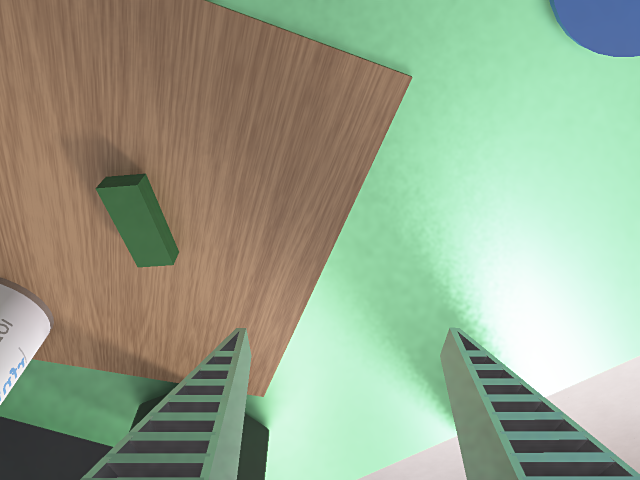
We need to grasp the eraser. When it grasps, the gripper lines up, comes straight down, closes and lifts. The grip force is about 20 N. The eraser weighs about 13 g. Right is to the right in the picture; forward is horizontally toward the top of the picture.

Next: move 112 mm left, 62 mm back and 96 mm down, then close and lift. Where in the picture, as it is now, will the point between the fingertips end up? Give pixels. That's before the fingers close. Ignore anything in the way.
[160, 276]

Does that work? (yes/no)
no

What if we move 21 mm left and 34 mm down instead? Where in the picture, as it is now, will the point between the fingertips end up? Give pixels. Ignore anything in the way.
[292, 273]

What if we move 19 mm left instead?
[291, 342]
